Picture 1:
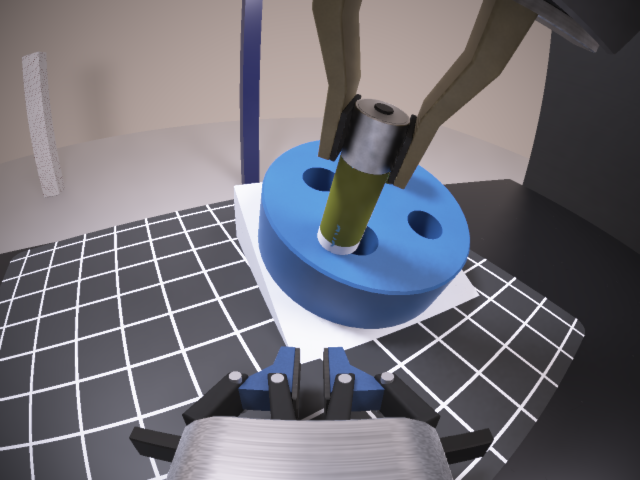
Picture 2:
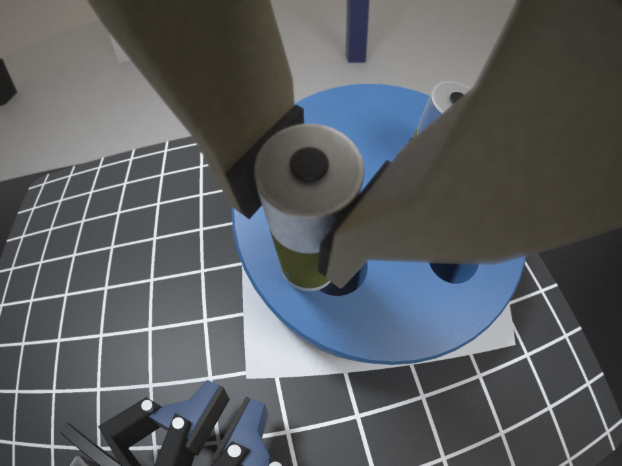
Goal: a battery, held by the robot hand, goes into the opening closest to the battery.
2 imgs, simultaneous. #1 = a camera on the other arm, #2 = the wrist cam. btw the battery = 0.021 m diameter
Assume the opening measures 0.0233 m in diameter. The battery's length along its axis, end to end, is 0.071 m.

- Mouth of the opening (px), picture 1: (356, 237)
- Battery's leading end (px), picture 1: (338, 238)
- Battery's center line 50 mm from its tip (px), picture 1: (368, 154)
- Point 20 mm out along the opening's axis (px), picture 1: (368, 209)
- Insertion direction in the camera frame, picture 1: [-0.19, 0.66, 0.73]
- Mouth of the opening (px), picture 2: (337, 265)
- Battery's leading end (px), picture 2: (309, 264)
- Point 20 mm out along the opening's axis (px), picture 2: (341, 249)
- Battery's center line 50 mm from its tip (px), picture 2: (309, 209)
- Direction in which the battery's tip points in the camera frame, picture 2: [0.00, 0.35, 0.94]
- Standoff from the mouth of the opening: 0 mm
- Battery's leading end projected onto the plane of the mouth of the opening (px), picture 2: (309, 264)
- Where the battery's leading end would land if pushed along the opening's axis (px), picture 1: (337, 239)
